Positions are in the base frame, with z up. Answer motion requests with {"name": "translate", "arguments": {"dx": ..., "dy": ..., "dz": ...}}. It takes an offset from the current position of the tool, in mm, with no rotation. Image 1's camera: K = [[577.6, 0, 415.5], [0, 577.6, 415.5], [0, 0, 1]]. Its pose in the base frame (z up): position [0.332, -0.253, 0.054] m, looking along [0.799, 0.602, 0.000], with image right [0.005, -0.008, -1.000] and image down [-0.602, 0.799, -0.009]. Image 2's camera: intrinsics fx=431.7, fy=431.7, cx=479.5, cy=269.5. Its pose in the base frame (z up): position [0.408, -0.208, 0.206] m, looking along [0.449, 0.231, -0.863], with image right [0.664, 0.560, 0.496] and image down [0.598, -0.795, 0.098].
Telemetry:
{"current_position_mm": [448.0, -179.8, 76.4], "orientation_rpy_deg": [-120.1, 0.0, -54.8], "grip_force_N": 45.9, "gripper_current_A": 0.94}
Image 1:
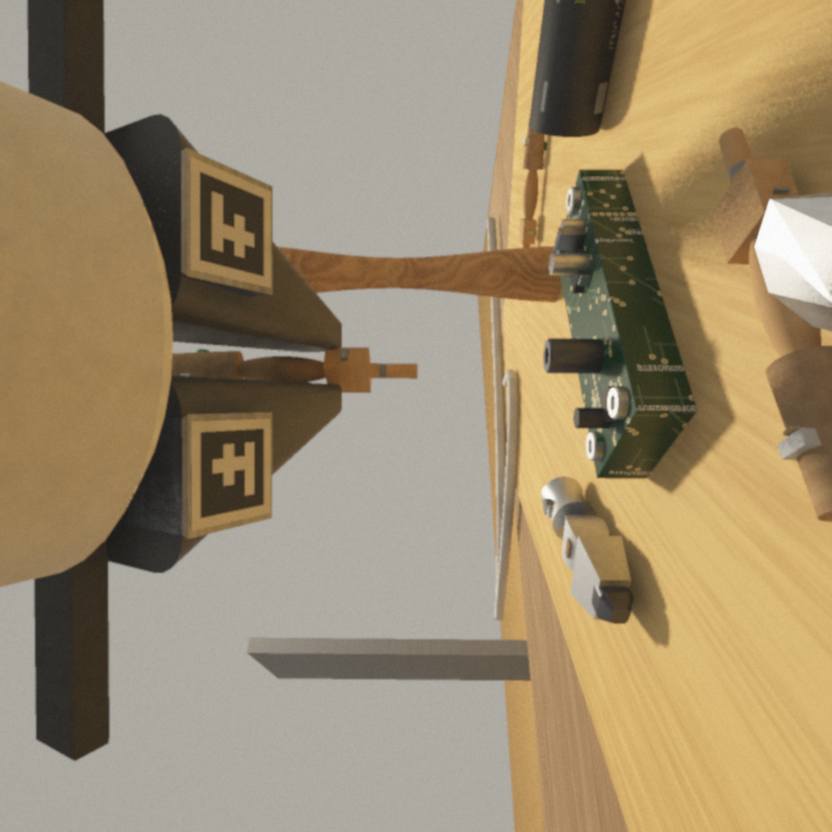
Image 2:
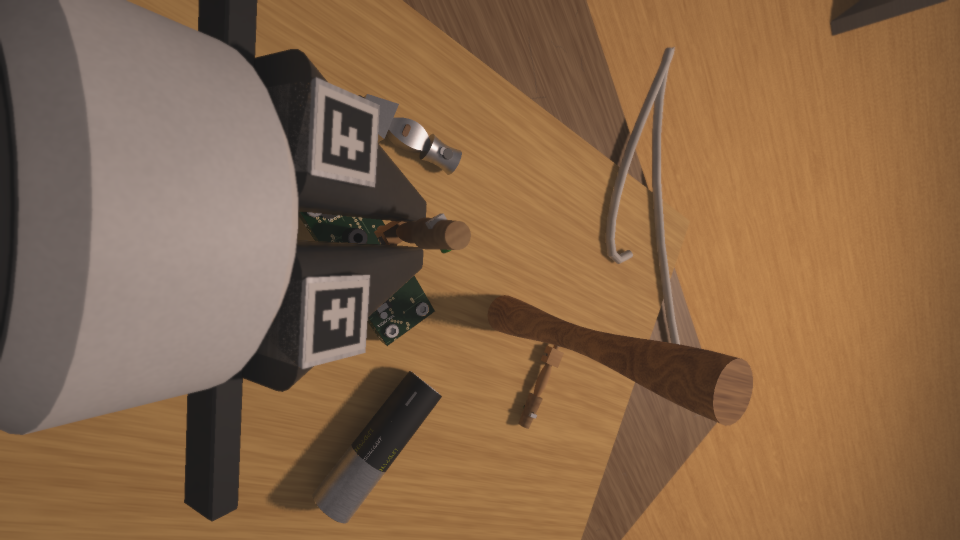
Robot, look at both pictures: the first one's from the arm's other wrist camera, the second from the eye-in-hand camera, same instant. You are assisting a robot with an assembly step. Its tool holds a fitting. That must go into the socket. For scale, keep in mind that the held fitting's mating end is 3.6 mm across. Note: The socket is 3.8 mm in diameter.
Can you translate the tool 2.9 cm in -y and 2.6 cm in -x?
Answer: {"name": "translate", "arguments": {"dx": -26.0, "dy": -29.0, "dz": 0.0}}
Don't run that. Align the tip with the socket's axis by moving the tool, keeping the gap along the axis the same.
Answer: {"name": "translate", "arguments": {"dx": 1.7, "dy": -3.4, "dz": 0.0}}
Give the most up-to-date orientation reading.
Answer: [-120.1, 0.0, -54.8]
